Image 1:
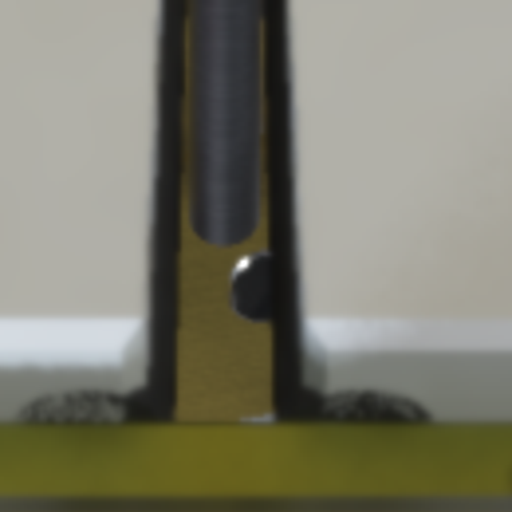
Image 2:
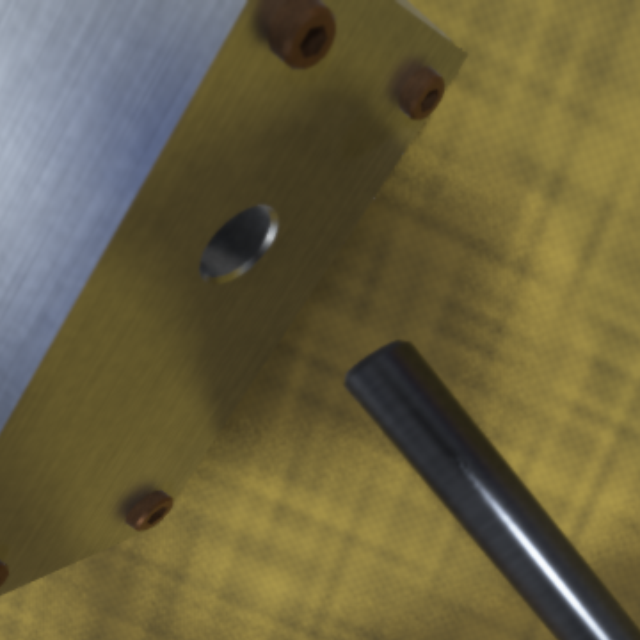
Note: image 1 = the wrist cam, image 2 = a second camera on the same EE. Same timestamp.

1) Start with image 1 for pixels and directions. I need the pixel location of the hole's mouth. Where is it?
[265, 285]
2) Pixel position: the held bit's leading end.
[224, 220]
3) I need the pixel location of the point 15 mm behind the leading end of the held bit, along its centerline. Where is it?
[224, 116]
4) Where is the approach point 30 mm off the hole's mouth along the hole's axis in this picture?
[184, 98]
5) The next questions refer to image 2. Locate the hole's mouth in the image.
[240, 245]
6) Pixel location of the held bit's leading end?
[373, 357]
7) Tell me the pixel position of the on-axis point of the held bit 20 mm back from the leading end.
[517, 534]
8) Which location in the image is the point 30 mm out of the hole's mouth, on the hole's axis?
[520, 462]
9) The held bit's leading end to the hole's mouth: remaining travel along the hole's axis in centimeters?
1.49 cm
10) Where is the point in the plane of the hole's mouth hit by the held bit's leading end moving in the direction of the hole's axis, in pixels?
[222, 241]
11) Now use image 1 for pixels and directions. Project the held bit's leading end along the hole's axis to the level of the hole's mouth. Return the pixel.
[263, 308]
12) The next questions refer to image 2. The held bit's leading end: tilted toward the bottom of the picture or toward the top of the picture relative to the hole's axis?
Up
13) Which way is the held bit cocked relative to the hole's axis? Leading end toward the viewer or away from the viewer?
Toward
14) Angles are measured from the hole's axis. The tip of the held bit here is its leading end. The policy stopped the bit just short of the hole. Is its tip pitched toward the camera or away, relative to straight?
Its tip is pitched toward the camera.
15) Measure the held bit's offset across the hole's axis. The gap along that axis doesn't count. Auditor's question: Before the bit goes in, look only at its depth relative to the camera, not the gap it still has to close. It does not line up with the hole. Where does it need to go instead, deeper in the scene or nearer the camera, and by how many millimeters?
Deeper in the scene, 2.7 mm
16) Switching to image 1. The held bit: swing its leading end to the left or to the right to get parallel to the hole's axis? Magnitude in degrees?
15° right
